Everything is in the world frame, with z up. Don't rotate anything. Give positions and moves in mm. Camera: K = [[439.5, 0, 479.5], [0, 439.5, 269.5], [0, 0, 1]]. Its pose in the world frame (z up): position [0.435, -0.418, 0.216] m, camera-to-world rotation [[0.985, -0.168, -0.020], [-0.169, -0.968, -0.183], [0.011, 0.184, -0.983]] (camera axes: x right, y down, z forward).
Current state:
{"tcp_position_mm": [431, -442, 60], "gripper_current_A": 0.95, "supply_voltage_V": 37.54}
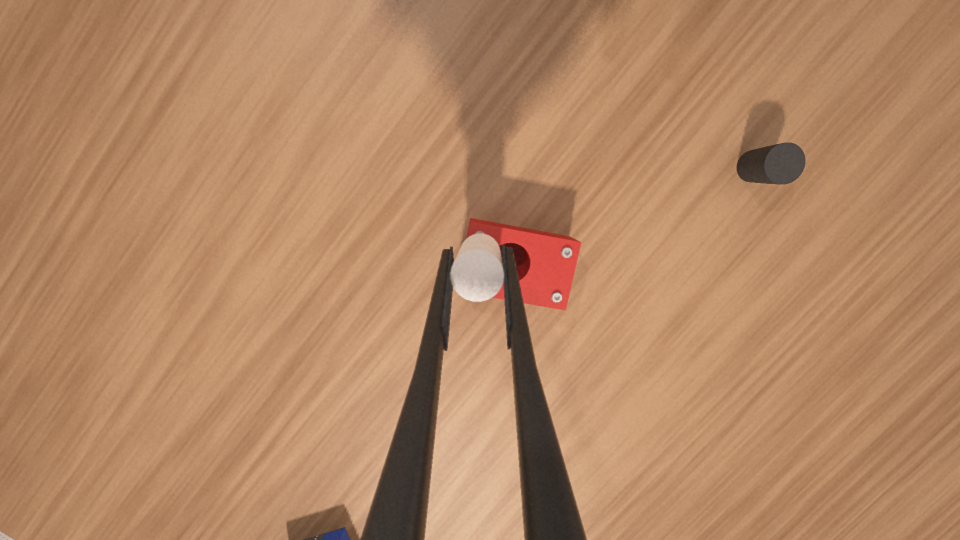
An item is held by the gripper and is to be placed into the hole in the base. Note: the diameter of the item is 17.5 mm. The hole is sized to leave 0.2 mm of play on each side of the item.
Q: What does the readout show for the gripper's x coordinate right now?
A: 431
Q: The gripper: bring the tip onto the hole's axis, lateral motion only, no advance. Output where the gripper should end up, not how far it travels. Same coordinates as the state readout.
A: [443, -449, 60]
